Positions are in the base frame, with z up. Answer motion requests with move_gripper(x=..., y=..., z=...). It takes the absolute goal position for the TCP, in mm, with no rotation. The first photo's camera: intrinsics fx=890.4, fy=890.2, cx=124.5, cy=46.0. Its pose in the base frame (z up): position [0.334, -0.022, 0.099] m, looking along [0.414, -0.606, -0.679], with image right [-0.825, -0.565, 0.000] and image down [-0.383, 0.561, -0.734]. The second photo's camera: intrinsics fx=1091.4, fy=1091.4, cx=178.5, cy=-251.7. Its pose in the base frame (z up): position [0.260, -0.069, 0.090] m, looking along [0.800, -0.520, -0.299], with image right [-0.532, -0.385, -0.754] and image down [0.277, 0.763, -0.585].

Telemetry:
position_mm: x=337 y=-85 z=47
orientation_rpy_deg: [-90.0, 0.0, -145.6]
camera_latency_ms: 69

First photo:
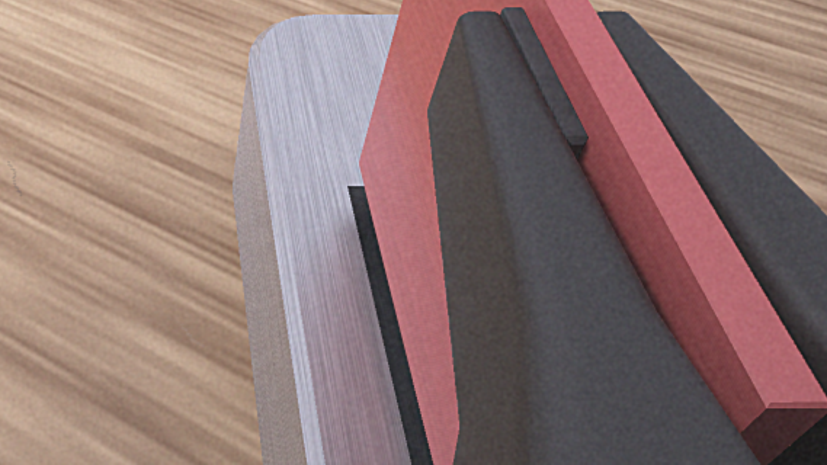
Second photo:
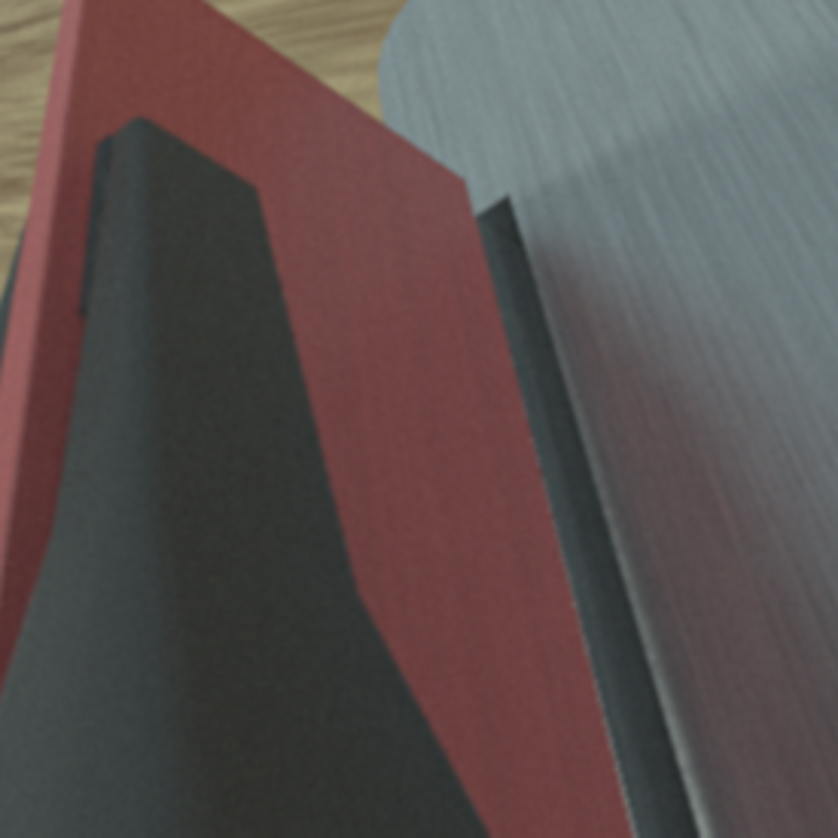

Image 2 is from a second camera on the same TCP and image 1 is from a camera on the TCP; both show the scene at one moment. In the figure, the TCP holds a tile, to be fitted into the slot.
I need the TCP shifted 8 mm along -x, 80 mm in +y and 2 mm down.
move_gripper(x=329, y=-5, z=45)

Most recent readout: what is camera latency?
69 ms
